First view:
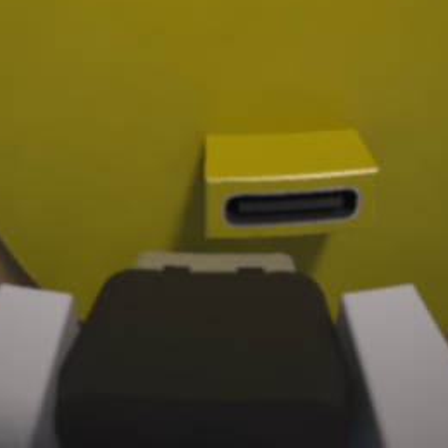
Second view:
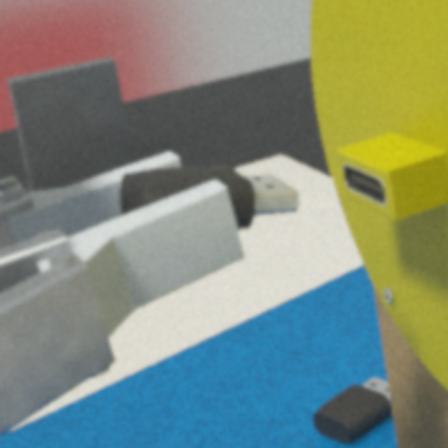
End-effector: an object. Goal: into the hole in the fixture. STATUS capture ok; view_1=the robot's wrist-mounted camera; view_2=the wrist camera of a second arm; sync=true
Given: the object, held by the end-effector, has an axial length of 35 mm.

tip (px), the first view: (214, 270)
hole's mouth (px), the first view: (292, 208)
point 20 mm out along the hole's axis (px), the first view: (312, 285)
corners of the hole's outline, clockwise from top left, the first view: (225, 195), (359, 187), (355, 217), (224, 225)
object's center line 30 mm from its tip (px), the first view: (203, 405)
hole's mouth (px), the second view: (363, 183)
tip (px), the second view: (283, 192)
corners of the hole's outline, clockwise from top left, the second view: (342, 163), (383, 181), (386, 205), (346, 186)
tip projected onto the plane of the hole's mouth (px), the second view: (341, 174)
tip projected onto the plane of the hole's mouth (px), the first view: (213, 211)

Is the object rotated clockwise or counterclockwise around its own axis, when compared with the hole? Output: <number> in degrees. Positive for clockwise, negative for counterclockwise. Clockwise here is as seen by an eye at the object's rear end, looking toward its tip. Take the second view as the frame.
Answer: 0.0

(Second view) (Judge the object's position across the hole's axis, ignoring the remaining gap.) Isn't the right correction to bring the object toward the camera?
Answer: Yes

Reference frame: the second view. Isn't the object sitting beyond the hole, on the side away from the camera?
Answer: Yes

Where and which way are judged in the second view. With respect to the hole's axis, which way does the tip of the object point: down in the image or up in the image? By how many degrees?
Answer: down, 12.6 deg

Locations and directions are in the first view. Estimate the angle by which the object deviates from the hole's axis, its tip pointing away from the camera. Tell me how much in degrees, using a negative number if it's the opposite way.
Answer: 12.7

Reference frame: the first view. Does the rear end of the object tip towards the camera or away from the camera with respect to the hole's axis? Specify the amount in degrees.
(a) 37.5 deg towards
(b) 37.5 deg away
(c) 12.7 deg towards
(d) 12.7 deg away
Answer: c
